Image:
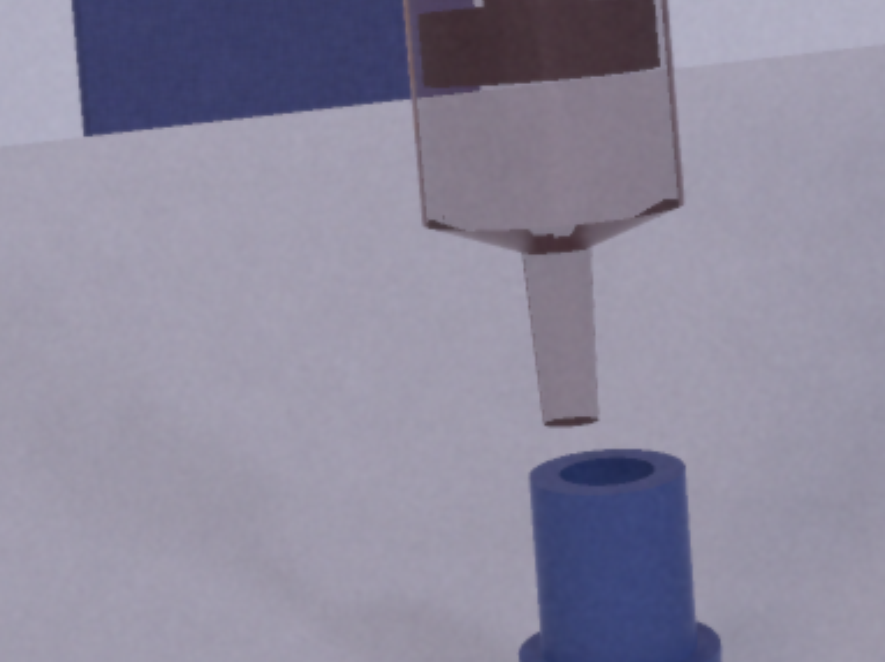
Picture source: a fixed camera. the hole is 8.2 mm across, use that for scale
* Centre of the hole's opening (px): [607, 471]
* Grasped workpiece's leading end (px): [571, 422]
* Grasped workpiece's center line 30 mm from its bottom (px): [540, 64]
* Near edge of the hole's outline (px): [608, 485]
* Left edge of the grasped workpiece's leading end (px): [543, 424]
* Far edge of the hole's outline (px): [605, 457]
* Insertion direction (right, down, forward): [0.07, 0.99, 0.10]
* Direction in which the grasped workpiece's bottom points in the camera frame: [0.08, 1.00, 0.00]
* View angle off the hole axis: 74°
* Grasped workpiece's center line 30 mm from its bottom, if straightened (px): [545, 68]
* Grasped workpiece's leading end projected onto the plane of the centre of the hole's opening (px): [575, 486]
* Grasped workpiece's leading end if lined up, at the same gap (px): [602, 407]
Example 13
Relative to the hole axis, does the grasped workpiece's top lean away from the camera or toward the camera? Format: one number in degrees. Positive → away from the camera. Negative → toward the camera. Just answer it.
+6
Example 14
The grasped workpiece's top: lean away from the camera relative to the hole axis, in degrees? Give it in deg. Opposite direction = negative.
+6
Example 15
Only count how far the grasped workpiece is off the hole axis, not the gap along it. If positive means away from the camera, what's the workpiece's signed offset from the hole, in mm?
-3.8 mm
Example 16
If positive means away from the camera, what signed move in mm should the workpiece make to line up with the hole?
+3.8 mm
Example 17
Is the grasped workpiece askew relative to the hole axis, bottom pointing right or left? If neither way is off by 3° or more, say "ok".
ok
